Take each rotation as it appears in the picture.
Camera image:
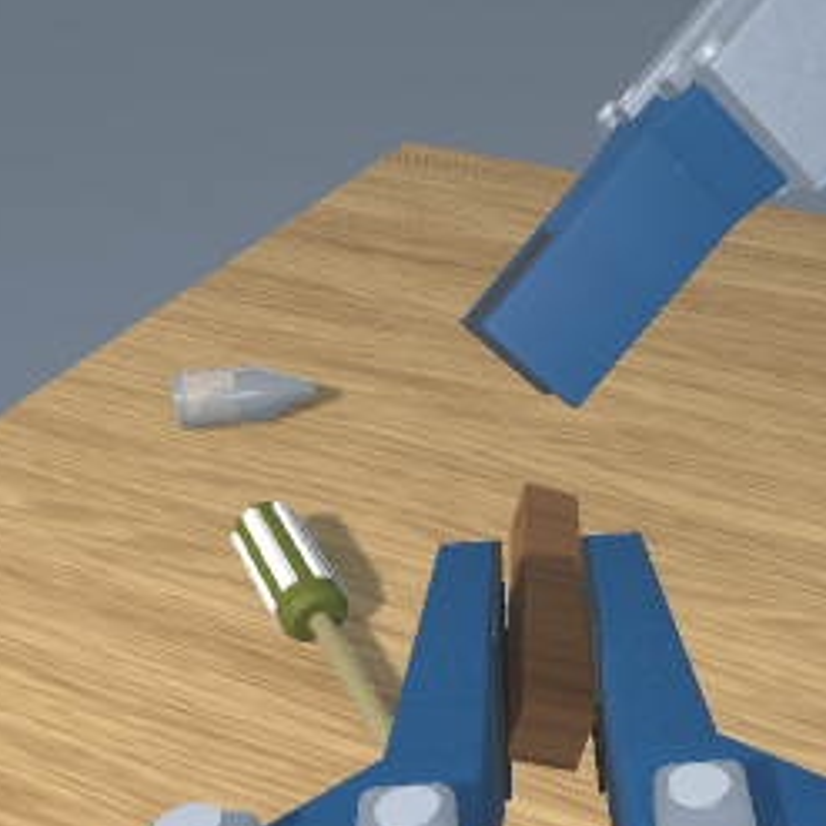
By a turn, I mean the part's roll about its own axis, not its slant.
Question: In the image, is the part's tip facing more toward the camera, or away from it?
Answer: away
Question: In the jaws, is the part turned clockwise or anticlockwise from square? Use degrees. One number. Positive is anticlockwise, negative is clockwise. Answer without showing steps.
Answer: -18
